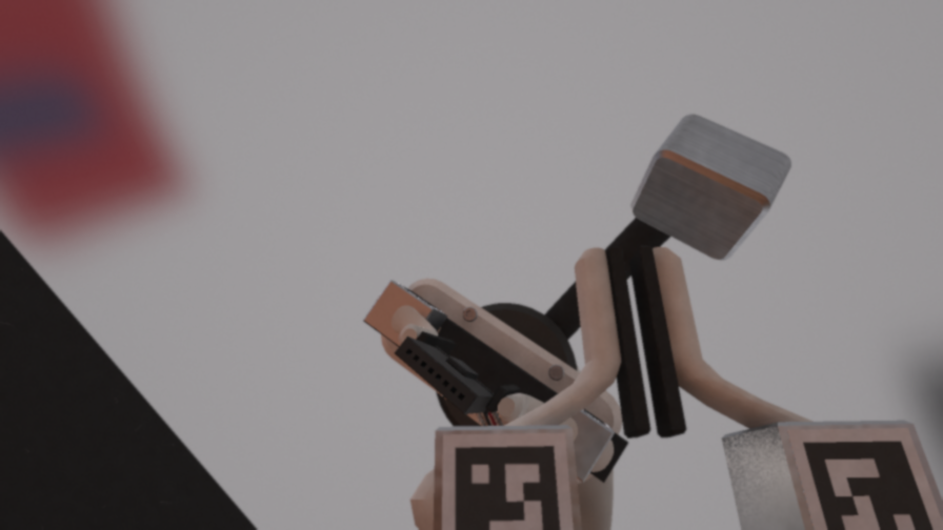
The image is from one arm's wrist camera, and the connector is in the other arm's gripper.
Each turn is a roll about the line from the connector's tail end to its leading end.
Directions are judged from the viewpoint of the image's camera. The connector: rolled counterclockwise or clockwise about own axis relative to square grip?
clockwise
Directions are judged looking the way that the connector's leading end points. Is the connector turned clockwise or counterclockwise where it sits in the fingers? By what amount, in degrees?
counterclockwise, 4.0 degrees
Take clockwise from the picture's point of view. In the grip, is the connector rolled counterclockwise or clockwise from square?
clockwise
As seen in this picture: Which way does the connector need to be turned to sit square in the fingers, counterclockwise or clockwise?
counterclockwise
